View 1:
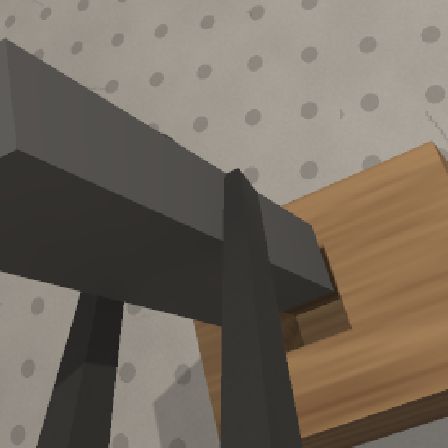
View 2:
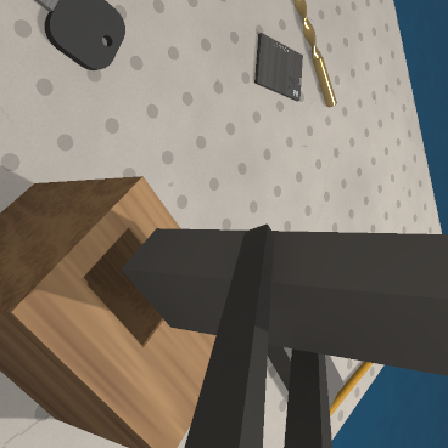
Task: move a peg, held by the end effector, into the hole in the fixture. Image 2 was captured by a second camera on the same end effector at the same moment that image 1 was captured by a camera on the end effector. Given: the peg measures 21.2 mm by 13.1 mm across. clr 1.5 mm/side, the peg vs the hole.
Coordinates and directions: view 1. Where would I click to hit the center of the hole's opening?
x=279, y=308
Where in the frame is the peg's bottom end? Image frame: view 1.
x=273, y=277
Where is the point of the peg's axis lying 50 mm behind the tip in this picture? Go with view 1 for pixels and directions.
x=130, y=218
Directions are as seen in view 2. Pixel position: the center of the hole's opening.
x=136, y=287
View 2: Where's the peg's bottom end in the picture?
x=163, y=278
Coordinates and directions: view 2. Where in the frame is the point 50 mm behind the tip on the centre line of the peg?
x=332, y=295
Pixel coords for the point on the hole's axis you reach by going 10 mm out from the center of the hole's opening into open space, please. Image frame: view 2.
x=163, y=290
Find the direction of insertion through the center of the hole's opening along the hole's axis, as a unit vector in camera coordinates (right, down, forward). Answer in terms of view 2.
[-0.81, 0.06, 0.58]
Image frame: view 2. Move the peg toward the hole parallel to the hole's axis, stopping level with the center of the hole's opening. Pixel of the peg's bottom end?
x=153, y=277
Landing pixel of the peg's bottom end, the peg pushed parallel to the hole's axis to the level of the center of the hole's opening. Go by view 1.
x=281, y=280
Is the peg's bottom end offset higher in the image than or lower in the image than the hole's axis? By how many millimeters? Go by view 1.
Higher, 5.0 mm
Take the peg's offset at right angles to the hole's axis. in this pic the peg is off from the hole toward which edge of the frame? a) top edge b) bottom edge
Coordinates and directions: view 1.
a
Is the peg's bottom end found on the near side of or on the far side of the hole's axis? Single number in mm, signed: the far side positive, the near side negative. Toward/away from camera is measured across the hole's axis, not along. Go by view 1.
1.4
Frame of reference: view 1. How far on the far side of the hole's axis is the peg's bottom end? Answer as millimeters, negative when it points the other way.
1.4
